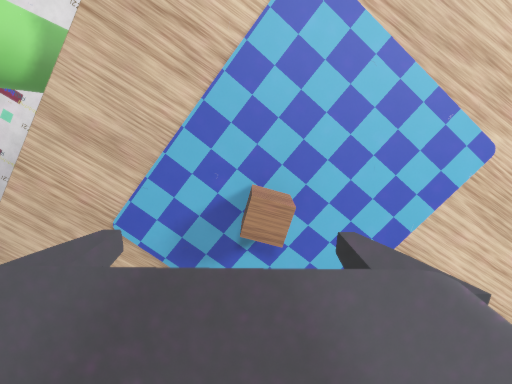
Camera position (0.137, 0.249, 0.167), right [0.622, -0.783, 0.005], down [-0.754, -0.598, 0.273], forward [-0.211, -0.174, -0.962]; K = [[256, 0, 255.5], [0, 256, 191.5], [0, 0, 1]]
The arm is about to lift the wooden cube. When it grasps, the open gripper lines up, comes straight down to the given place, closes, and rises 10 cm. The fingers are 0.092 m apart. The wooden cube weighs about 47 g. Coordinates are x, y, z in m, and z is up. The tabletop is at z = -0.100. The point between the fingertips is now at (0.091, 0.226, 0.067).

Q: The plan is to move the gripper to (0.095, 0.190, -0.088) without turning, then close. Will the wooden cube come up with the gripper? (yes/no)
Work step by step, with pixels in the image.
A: Open fingertips: (229, 188) and (318, 189)
Their height above the table: 0.012 m
Way in: clear.
The fingers overlap it by 0.030 m from their tips.
They meet a corner or a slope.
That's too steep for friction to hold.
Answer: no
